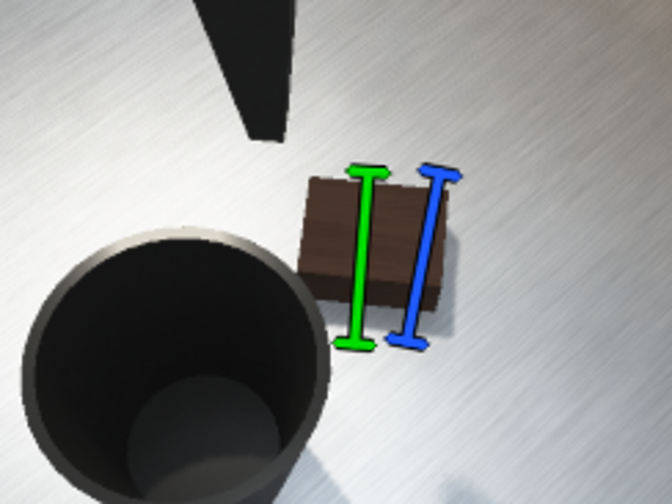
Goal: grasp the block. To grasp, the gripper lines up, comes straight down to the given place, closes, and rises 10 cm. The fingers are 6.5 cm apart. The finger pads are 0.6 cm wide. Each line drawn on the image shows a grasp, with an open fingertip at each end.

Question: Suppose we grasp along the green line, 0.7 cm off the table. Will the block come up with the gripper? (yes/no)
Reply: yes
